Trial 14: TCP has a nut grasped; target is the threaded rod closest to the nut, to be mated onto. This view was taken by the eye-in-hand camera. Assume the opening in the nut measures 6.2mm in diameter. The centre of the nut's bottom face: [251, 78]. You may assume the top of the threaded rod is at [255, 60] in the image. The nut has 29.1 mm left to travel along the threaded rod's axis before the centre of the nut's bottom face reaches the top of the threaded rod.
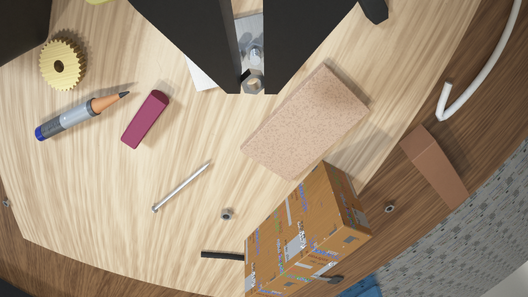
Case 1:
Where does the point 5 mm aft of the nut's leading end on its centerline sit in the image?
[253, 84]

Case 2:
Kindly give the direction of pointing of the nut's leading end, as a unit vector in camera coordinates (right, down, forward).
[-0.26, -0.70, 0.67]

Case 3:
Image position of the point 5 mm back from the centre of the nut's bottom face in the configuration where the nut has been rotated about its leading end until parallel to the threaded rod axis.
[251, 82]

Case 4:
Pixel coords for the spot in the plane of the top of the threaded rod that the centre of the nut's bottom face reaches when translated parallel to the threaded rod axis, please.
[250, 59]

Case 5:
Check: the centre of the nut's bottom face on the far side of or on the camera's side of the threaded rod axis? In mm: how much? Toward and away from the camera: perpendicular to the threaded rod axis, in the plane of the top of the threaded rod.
camera's side, 1.0 mm

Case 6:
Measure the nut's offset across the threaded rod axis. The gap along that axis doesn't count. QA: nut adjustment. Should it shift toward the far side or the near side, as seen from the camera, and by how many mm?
Far side, 1.0 mm

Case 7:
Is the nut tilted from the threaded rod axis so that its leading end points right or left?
left

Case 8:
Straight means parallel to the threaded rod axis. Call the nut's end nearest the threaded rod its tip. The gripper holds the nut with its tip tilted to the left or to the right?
The tip is tilted to the left.

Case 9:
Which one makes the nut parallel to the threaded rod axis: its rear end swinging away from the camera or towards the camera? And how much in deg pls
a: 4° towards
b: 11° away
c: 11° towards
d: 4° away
c
